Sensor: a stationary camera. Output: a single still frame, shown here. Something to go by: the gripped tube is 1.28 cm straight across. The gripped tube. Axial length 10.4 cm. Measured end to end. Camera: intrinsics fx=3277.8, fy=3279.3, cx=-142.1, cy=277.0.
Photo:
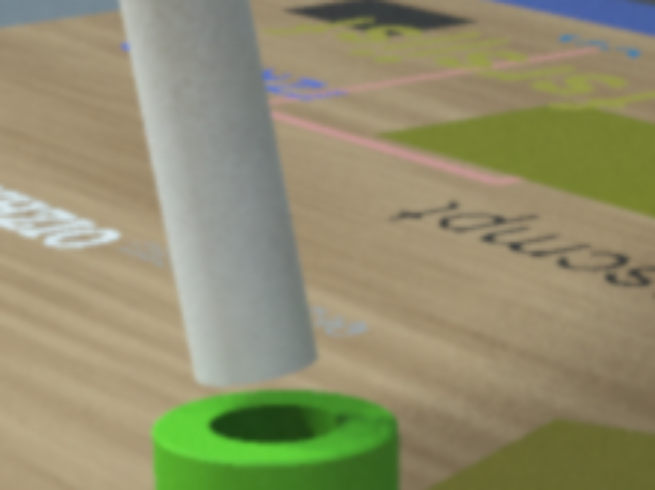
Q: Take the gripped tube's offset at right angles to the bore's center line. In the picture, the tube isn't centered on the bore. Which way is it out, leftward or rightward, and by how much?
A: Leftward, 2 mm
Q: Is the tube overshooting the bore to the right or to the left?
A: left
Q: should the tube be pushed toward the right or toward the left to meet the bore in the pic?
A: toward the right
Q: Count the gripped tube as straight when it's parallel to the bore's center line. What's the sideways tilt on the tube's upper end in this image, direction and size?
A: Left, 9°
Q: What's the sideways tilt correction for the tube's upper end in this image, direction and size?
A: Right, 9°
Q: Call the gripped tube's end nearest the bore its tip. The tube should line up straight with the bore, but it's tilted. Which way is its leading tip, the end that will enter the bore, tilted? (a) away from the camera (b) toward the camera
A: b
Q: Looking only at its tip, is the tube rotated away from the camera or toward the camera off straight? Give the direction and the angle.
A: Toward the camera, 2°
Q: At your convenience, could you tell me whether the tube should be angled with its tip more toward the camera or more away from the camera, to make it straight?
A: Away
